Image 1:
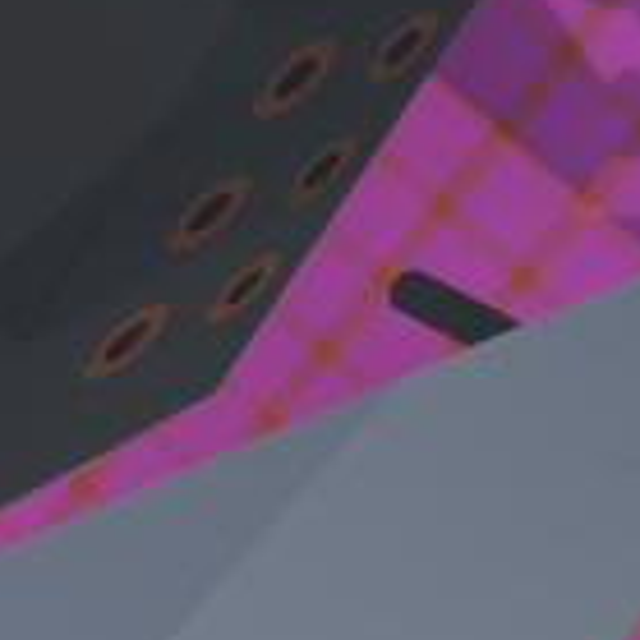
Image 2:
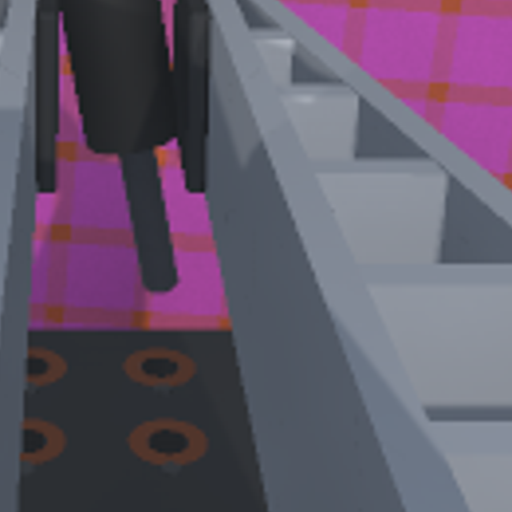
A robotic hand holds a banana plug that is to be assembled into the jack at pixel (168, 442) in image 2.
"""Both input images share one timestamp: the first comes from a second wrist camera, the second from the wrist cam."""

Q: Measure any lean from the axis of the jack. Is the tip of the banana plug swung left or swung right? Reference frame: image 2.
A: It's swung right.
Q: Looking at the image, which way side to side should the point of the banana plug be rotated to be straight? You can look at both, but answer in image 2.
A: Left
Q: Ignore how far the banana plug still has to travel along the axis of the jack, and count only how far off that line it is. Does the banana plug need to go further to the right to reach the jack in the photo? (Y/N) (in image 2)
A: Y
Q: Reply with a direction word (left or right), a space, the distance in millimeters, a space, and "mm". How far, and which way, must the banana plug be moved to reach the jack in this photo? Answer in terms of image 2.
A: right 1.1 mm
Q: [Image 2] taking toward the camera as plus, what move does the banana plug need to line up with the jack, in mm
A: +7.3 mm
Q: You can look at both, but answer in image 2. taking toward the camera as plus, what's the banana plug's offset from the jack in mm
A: -7.3 mm
